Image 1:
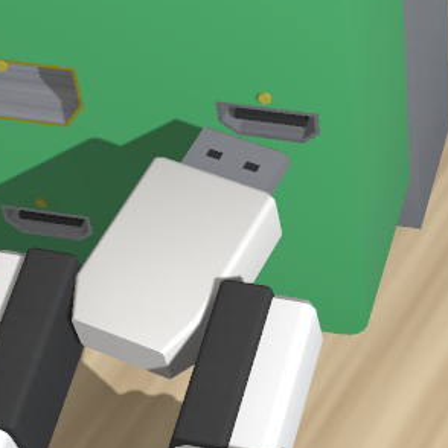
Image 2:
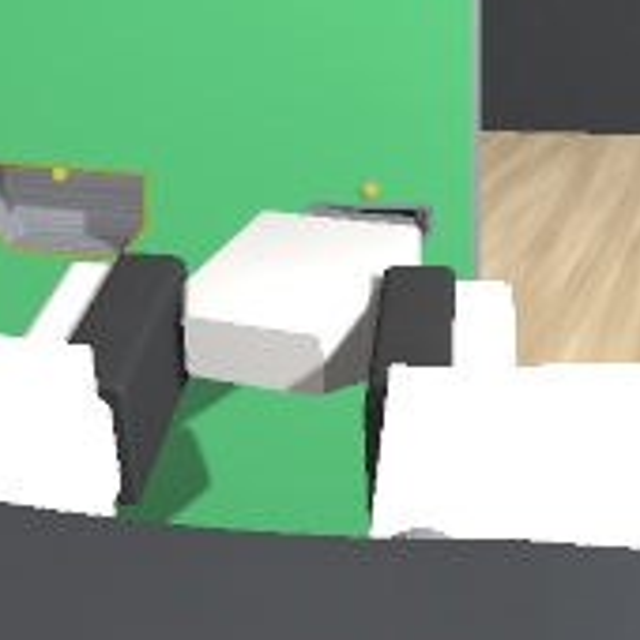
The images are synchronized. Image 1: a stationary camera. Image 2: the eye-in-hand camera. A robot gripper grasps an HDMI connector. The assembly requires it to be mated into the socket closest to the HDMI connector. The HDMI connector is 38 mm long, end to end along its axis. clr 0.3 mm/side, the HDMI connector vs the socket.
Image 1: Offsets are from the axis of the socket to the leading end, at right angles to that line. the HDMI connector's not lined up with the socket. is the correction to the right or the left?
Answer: to the right
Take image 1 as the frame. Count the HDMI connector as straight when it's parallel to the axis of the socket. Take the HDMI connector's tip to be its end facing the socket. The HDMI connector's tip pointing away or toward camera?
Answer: toward
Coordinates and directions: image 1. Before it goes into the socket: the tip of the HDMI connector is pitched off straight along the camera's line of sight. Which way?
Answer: Toward the lens
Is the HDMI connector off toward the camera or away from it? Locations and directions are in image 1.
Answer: toward
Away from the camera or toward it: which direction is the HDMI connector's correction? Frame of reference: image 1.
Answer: Away from the camera.
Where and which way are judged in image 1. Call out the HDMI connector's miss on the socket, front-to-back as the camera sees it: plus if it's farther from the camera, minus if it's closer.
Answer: -1.6 mm
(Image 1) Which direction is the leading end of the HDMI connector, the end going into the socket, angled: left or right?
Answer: right
